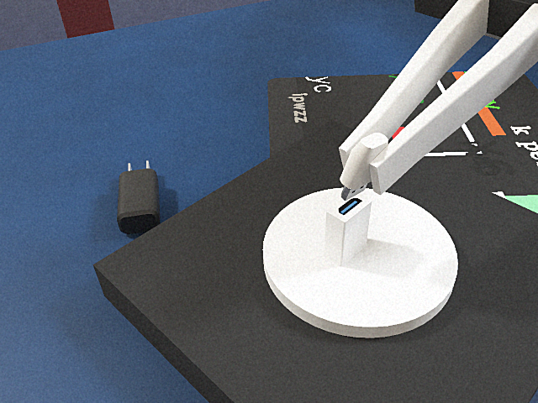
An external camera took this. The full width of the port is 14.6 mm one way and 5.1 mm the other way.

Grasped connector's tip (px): [351, 193]
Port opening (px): [349, 205]
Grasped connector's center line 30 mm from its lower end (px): [373, 142]
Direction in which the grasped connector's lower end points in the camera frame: [-0.22, 0.71, 0.67]
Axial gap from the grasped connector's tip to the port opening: 0.0113 m
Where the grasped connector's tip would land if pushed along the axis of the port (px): [349, 211]
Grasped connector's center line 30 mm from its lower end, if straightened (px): [356, 138]
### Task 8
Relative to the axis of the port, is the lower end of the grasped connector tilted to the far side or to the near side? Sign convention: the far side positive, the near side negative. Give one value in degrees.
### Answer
1
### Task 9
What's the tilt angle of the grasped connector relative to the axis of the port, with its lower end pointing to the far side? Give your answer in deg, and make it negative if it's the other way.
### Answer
1
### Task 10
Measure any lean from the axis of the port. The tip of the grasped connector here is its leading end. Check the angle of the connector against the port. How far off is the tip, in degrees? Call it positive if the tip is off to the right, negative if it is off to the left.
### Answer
-14°
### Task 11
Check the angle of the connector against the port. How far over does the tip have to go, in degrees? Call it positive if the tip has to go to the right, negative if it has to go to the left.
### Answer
+14°
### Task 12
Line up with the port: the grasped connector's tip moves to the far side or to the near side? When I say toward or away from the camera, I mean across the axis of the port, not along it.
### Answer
Far side
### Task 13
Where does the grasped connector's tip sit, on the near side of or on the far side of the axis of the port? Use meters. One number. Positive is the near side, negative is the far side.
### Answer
0.0042
